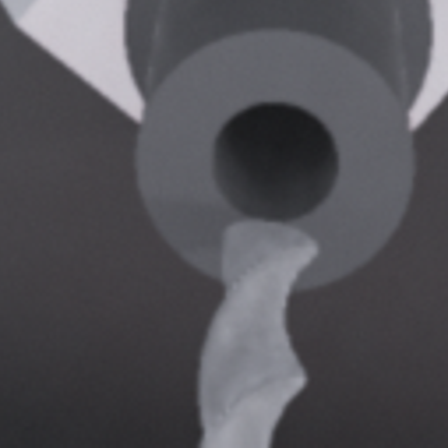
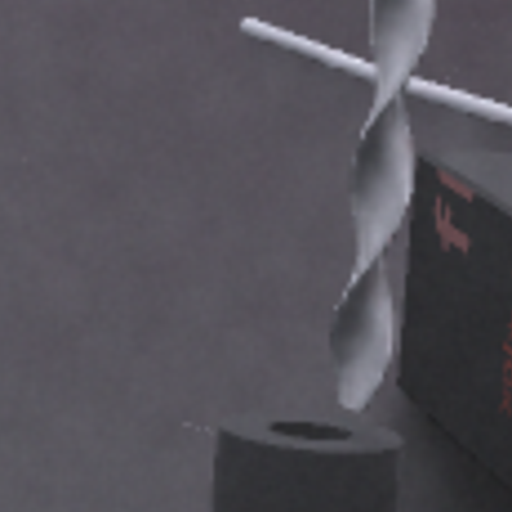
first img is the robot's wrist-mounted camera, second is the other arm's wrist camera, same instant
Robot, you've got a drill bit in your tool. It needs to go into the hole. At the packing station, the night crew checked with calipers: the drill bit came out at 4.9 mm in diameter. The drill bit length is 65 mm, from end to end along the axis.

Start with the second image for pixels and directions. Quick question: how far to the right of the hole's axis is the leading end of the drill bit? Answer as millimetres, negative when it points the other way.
3

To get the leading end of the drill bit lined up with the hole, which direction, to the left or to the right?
Left

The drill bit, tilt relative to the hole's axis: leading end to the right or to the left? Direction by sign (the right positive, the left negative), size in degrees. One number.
-1

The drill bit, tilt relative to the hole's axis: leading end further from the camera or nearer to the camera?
Further

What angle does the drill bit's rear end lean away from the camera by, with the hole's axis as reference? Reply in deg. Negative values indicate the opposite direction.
-3

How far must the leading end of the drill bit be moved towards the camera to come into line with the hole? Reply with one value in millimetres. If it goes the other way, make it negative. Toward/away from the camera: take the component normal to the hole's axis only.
1

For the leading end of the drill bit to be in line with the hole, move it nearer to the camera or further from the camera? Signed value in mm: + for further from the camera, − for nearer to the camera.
-1
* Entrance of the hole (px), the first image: (274,162)
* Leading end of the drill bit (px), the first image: (270,242)
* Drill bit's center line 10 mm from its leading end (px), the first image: (257,343)
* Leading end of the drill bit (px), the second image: (353,403)
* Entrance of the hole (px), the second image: (310,431)
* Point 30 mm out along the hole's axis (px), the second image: (349,31)
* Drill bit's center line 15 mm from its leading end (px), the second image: (377,208)
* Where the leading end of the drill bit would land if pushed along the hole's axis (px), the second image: (350,432)
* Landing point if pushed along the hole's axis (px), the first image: (271,221)
